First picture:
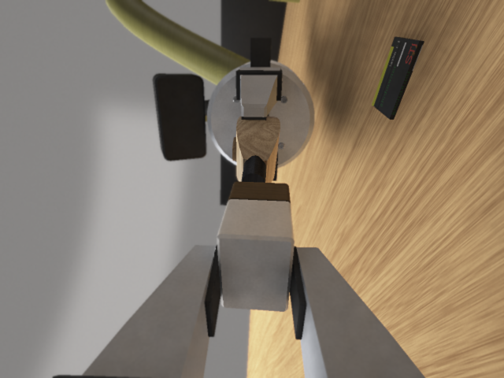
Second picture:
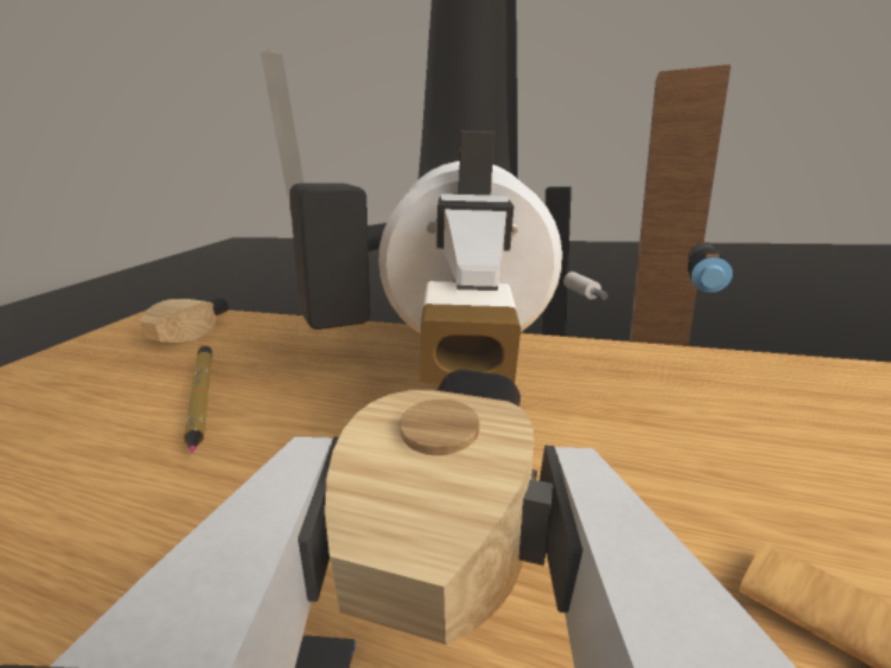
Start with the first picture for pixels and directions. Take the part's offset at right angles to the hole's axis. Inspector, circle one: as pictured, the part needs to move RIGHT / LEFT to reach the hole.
Right
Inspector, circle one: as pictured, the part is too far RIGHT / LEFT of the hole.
Left
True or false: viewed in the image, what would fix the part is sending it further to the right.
True
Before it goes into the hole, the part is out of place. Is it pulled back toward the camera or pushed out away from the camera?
Pushed out
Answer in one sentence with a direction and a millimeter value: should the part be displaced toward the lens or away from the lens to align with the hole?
It should be displaced 2.3 mm toward the lens.
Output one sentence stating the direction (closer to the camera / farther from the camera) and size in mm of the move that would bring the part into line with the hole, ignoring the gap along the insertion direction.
Move it 2.3 mm closer to the camera.
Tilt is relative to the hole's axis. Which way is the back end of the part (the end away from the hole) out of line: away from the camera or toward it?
Toward it
